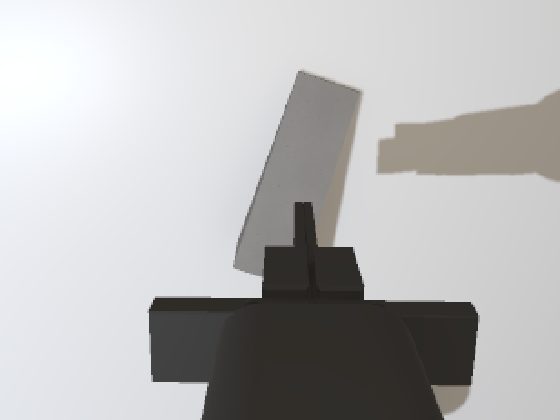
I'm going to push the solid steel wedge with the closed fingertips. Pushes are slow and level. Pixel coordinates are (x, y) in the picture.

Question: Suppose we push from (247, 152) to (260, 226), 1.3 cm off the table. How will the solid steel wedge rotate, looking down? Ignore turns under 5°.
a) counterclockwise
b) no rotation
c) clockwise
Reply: a
